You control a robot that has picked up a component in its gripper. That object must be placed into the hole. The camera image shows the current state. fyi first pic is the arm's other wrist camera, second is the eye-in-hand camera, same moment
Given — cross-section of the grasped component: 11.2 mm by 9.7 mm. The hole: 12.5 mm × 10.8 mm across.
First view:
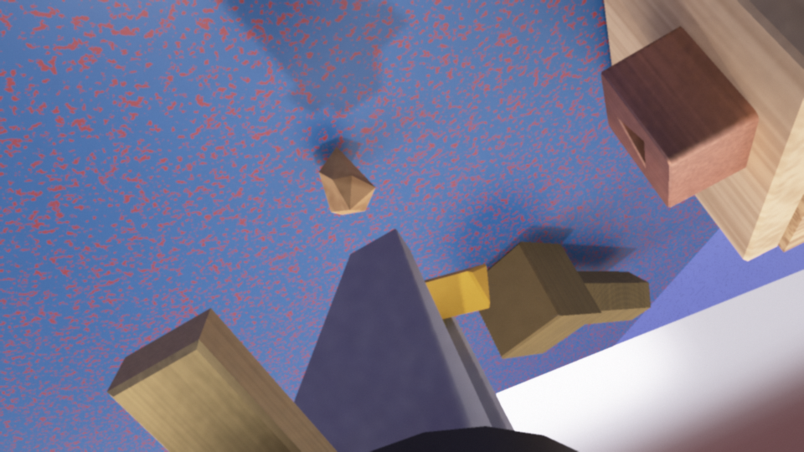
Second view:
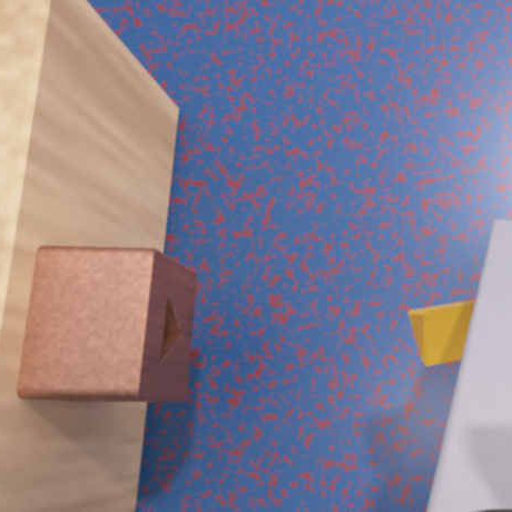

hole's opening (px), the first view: (635, 142)
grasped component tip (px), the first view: (483, 280)
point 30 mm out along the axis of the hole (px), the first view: (517, 207)
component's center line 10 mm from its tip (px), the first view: (445, 290)
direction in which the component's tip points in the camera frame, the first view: [0.84, -0.28, -0.47]
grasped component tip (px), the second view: (417, 329)
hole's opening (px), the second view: (171, 329)
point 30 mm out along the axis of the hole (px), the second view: (338, 331)
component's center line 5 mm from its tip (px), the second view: (445, 324)
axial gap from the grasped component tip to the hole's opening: 45 mm
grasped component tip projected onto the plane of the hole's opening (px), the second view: (148, 325)
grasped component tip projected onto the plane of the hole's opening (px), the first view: (665, 181)
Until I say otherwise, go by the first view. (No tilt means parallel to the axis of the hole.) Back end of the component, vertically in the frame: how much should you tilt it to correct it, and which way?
12°, down
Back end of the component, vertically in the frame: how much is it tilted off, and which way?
12°, up
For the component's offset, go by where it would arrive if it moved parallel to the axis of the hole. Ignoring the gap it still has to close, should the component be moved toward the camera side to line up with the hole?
No
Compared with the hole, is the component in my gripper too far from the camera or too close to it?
It's too close to the camera.
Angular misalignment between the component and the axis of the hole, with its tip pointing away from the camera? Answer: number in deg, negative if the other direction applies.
-18
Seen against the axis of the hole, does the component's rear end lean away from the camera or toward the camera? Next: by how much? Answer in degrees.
away, 18°
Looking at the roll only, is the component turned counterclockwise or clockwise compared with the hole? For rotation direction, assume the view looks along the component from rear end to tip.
counterclockwise
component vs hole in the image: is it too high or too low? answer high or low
low
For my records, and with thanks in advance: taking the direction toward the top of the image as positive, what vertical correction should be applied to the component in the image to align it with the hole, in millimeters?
+11 mm
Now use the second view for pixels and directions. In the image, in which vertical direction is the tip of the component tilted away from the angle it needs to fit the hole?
Down
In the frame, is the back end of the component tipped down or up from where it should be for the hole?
up
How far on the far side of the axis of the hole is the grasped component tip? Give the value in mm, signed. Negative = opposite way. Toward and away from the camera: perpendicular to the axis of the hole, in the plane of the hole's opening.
-12
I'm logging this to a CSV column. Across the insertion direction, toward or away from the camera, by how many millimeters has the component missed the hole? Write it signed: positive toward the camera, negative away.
12
